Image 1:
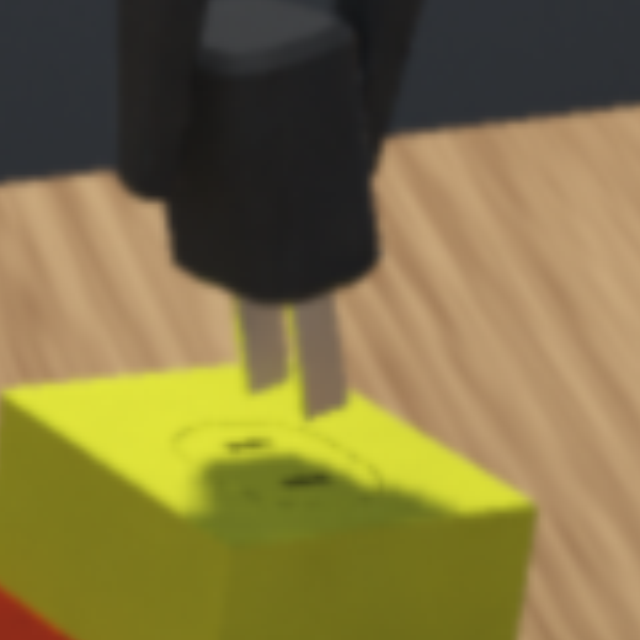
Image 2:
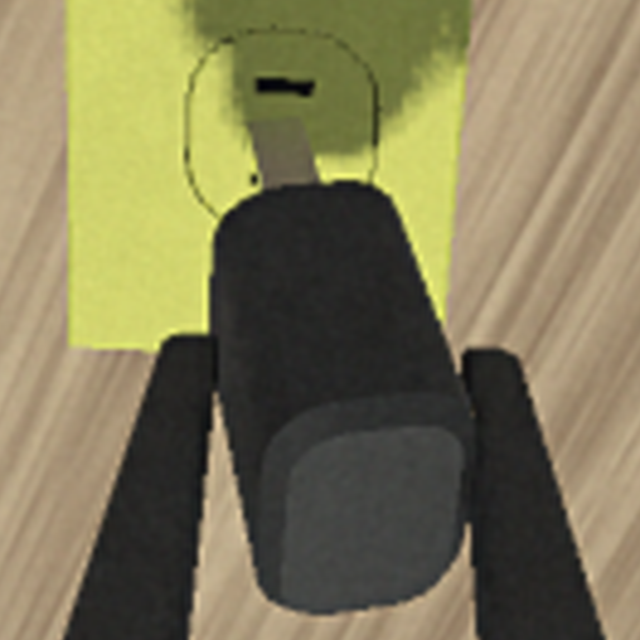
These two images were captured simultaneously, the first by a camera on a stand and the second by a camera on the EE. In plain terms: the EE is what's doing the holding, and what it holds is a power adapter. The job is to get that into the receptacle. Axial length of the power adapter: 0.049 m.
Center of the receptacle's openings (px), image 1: (277, 462)
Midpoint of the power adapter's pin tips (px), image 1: (296, 401)
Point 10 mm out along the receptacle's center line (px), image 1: (287, 387)
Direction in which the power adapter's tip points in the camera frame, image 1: [0.14, 0.91, 0.39]
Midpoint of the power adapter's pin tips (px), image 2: (269, 166)
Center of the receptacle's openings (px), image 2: (281, 134)
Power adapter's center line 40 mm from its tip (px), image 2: (347, 441)
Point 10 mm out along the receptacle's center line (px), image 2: (278, 181)
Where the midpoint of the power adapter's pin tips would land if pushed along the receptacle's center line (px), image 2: (272, 128)
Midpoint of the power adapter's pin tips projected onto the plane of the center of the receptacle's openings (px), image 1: (288, 463)
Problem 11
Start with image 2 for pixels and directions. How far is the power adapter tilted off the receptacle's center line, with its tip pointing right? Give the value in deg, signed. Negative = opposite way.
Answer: -14
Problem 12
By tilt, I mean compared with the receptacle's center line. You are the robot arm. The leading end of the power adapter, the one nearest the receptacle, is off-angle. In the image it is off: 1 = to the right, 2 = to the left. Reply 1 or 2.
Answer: 2
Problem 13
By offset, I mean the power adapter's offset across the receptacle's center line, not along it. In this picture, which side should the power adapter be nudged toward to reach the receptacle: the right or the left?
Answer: It should be nudged toward the right.
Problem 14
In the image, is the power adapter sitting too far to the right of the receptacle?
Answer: No
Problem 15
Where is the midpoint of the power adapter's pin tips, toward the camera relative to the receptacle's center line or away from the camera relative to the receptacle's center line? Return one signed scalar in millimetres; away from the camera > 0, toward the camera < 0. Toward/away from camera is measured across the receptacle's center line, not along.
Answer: -1
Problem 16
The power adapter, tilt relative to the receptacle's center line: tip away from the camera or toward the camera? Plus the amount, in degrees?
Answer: Toward, 7°
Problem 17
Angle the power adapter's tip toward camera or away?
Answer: away
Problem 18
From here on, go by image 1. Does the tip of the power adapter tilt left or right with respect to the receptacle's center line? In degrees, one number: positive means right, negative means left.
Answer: 15
